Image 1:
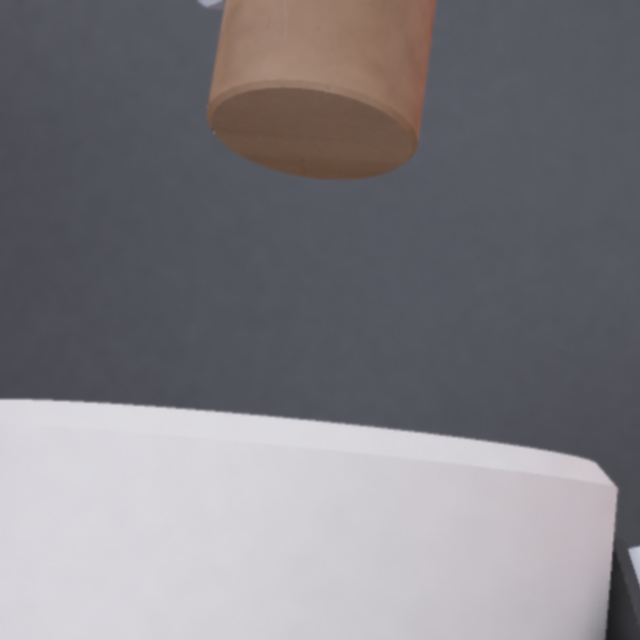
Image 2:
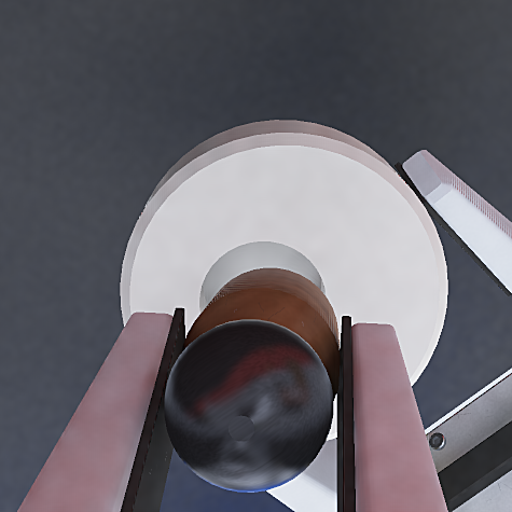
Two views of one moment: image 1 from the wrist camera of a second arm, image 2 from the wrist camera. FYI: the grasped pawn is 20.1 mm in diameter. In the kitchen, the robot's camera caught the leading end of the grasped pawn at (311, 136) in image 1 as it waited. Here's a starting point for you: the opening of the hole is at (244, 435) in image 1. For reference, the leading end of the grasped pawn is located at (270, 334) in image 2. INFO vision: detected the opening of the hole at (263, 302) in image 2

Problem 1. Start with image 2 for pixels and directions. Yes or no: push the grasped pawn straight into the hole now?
No. Swing the grasped pawn's back end 4° right and 9° to the far side, pivoting on its leading end. Move the grasped pawn 0.9 mm left and 4.3 mm to the far side. Then slide it straight in.
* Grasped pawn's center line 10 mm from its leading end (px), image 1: (325, 41)
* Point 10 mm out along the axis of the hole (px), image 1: (254, 326)
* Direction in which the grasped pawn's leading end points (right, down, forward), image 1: [-0.13, 0.96, -0.23]
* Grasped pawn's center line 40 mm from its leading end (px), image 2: (247, 407)
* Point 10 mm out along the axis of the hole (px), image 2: (264, 321)
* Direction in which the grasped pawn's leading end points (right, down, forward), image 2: [0.03, -0.07, 1.00]
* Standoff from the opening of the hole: 28.8 mm
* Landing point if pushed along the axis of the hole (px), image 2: (266, 279)
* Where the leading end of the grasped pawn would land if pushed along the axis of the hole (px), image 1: (282, 440)

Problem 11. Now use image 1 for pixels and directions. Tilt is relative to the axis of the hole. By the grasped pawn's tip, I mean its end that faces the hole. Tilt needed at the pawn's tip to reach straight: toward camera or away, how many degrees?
Away, 10°

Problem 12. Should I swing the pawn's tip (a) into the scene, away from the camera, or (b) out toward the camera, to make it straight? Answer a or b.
a
